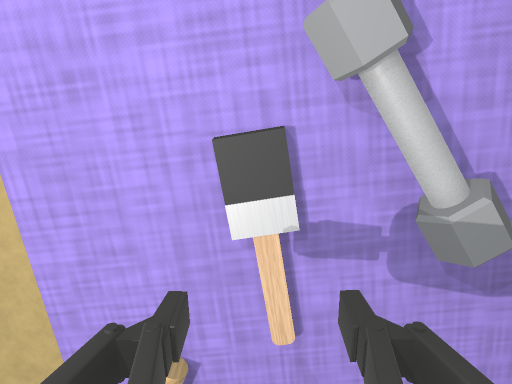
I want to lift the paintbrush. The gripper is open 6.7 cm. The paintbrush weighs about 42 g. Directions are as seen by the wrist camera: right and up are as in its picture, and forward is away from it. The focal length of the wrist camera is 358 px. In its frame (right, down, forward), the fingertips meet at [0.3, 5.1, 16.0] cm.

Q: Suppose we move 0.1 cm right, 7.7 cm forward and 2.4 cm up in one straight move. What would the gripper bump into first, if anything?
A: Nothing
